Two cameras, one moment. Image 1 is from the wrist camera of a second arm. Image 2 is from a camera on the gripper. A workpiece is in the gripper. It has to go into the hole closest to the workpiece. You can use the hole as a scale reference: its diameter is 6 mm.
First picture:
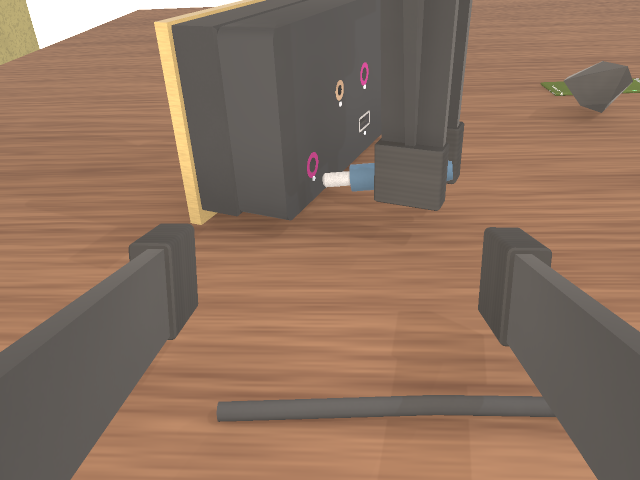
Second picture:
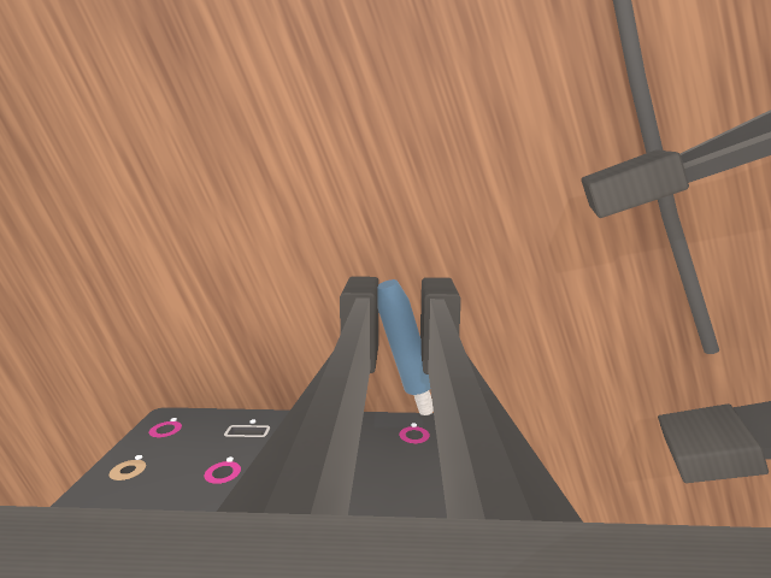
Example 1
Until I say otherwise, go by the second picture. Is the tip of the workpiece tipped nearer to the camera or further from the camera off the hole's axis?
further
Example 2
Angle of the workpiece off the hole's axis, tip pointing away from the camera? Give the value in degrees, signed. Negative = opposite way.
7
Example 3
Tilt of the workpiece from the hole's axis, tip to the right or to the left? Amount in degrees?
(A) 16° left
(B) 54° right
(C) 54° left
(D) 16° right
D
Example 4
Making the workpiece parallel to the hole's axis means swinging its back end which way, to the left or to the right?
right
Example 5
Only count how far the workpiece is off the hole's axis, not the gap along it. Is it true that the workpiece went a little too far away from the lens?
Yes
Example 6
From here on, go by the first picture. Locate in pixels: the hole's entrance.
[312, 165]
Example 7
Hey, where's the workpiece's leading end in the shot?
[323, 180]
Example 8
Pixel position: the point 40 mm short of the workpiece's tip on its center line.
[427, 172]
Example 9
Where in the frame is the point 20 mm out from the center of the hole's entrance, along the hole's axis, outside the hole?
[359, 171]
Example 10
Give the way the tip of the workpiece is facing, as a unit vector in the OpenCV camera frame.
[-0.98, 0.06, 0.19]
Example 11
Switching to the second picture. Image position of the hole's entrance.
[414, 434]
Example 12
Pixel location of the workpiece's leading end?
[427, 411]
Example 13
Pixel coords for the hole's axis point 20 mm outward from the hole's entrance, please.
[415, 381]
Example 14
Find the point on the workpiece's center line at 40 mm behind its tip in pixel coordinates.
[395, 309]
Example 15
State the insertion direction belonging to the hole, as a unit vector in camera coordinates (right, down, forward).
[0.00, 0.97, 0.25]
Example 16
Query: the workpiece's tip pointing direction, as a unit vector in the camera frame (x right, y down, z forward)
[0.29, 0.90, 0.33]
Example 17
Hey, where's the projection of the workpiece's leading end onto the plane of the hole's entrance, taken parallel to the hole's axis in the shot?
[426, 429]
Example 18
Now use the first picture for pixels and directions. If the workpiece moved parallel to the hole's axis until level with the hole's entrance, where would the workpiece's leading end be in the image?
[308, 178]
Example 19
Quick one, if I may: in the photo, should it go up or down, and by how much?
Up, 5.3 mm
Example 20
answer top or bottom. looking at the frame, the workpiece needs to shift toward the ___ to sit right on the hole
top
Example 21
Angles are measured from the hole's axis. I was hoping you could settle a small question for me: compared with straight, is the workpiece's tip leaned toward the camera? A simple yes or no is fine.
Yes
